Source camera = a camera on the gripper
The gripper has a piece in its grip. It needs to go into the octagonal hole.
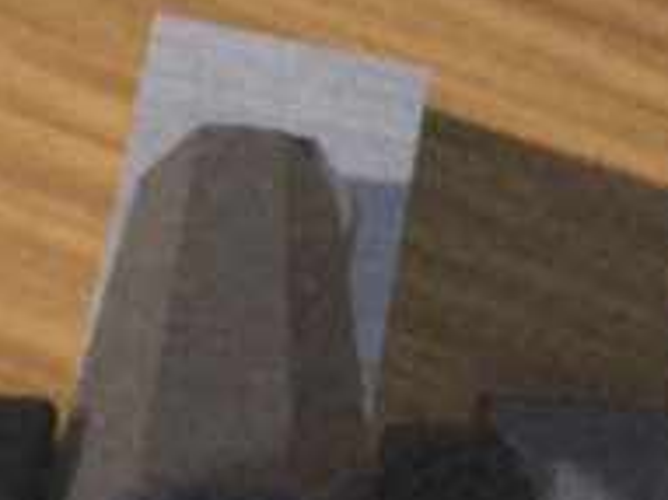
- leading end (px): [234, 225]
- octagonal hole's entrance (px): [259, 228]
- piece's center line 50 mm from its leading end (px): [223, 372]
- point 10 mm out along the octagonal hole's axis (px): [265, 230]
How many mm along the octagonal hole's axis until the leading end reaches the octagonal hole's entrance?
Hard to tell from nearly end-on: probably 3 to 29 mm. A look from the side would help.
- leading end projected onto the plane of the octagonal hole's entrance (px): [225, 222]
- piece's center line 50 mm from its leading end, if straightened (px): [267, 238]
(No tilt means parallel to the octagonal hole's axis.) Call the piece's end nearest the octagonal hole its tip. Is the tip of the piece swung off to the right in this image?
Yes.
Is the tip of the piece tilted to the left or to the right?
The tip is tilted to the right.
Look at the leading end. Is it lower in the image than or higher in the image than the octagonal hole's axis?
higher
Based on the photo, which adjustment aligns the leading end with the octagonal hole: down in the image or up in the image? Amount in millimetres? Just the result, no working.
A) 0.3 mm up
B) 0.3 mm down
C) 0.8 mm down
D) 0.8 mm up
C
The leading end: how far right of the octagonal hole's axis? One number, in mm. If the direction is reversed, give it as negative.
-4.4
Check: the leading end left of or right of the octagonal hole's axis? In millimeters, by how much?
left, 4.4 mm
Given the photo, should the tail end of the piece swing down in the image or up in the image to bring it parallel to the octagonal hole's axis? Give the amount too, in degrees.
up, 14°
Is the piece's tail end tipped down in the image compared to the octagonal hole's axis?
yes
